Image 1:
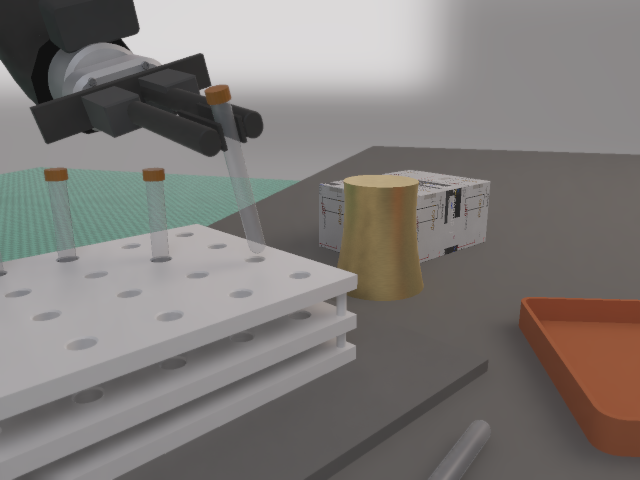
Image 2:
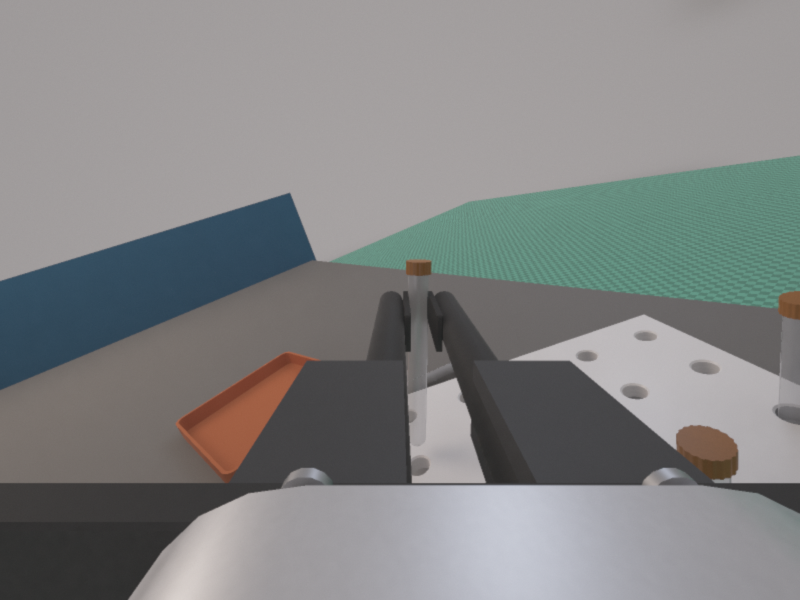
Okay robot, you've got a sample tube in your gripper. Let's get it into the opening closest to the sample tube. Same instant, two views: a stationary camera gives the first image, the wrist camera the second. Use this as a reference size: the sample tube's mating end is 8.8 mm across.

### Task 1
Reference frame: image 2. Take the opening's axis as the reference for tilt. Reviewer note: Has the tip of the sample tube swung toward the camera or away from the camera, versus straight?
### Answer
The tip has swung 4° toward the camera.
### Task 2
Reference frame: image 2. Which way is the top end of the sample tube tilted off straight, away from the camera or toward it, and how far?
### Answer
Away from the camera, 4 degrees
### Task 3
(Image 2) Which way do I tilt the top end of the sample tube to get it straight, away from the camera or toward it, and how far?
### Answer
Toward the camera, 4 degrees
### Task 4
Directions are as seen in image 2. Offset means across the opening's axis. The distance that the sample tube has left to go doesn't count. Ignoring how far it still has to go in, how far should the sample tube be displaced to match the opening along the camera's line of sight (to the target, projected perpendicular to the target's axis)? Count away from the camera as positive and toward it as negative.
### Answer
-6 mm
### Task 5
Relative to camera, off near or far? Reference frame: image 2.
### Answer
Far
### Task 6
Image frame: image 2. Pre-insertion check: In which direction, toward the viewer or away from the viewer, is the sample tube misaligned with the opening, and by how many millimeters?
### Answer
Away from the viewer, 6 mm
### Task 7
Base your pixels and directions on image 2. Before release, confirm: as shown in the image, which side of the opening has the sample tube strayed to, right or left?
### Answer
Right
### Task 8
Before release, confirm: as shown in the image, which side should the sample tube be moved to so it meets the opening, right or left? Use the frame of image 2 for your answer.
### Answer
Left
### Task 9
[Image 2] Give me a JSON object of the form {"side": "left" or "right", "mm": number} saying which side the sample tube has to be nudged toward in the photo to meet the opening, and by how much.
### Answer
{"side": "left", "mm": 2}
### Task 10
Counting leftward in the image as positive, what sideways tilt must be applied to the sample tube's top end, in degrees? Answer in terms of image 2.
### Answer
18°
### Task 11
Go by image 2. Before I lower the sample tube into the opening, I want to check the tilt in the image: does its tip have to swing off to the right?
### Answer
Yes
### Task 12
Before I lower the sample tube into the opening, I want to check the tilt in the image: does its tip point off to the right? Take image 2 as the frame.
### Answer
No
